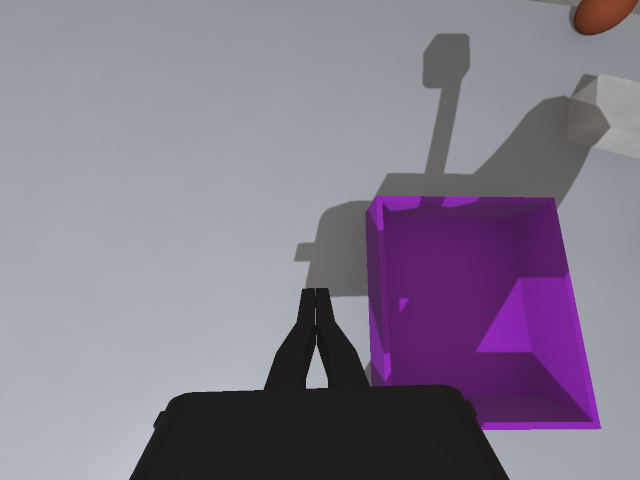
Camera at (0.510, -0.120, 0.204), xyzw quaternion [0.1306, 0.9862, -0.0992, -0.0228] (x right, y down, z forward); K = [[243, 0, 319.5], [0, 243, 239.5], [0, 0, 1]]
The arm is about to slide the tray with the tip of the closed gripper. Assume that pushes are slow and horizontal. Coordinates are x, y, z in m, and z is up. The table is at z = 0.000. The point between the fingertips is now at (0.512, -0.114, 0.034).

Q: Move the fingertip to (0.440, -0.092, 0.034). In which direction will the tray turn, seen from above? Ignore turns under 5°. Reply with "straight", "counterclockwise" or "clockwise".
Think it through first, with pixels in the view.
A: The push goes from (315, 299) to (426, 304).
In the view, it goes mostly right.
The center of mass is at (456, 300). Projected to the push's height, it's at (473, 302).
The push's line passes through the center of mass.
Pushing right, through the center of mass, slides it with almost no turn.
Answer: straight

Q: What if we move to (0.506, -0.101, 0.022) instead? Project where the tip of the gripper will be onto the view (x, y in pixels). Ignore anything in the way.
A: (327, 314)

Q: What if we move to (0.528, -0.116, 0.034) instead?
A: (292, 303)
